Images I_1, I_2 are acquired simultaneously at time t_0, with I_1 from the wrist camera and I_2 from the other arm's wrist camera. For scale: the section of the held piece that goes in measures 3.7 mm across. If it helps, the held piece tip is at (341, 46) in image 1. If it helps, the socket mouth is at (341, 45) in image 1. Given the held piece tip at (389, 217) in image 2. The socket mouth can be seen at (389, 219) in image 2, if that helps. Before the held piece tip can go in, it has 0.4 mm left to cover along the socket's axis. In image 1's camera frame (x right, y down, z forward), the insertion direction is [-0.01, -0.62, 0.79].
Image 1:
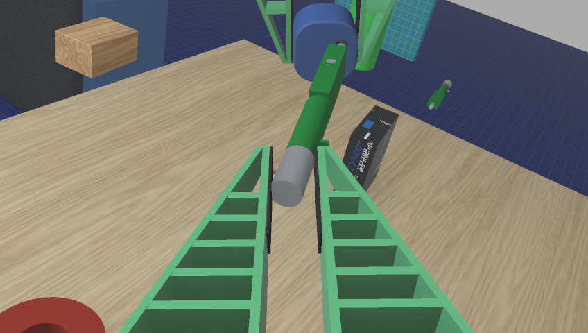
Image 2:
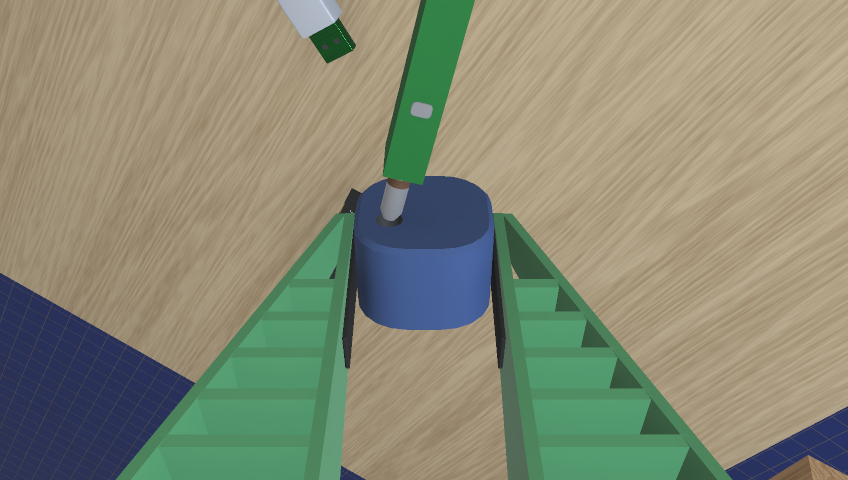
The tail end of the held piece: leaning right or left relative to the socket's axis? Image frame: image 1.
left

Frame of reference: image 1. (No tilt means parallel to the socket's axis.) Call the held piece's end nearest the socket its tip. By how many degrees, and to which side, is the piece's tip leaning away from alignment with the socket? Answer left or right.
14 degrees, right

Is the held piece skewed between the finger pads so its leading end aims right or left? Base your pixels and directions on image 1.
right
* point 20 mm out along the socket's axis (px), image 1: (346, 72)
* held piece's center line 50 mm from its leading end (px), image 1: (312, 123)
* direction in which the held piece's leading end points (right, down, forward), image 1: [0.24, -0.61, 0.76]
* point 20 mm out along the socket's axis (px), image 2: (385, 108)
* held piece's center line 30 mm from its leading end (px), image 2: (434, 46)
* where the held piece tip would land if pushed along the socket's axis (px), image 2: (389, 219)
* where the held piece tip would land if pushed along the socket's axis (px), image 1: (341, 45)
